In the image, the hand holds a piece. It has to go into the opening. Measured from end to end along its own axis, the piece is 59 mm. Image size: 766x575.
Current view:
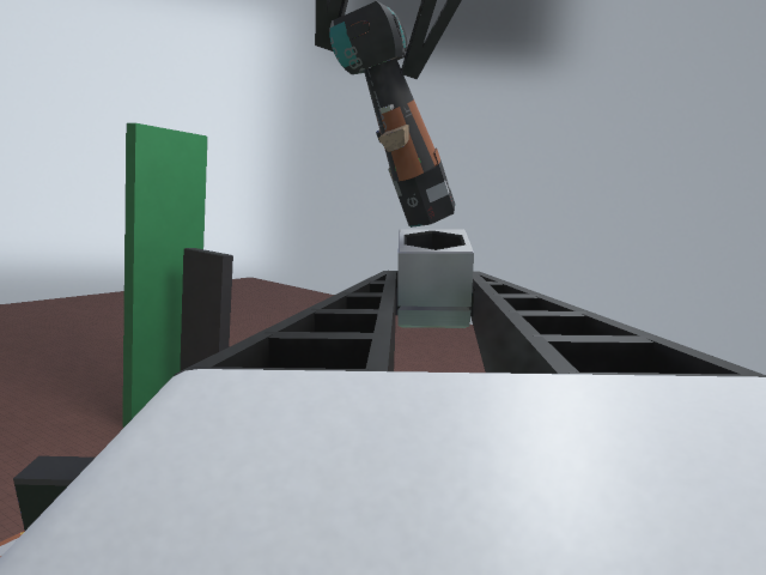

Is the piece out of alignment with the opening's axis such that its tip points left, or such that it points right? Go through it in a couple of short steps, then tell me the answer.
Tip at (433, 217)
50 mm back along its center line: (374, 47)
If it were straight, that would be at (438, 34)
The difference has a component of 63.8 px left
At about 3.7 px/mm, that's 63.8 / 3.7 = 17.2 mm
Its rear end leans asin(17.2 / 50) = 20° that way, so its tip points right
=> Right
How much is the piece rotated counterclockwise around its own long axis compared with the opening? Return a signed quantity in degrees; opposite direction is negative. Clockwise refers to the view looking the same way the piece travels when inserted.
-7
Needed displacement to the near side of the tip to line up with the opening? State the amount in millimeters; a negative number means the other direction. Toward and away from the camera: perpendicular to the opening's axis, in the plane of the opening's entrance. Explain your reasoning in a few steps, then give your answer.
Tip at (433, 217), opening at (433, 239)
Gap along the axis ≈ 5.9 mm
Pushed straight in, it lands at (432, 235)
Its miss has a component of 3.8 px to the far side
Scale that way ≈ 0.93 px/mm
Offset = 3.8 / 0.93 = 4.1 mm
=> 4.1
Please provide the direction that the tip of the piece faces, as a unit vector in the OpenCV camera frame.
[0.35, 0.88, 0.32]
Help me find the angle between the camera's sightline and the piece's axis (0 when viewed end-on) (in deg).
76
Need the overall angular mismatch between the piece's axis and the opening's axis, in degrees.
20
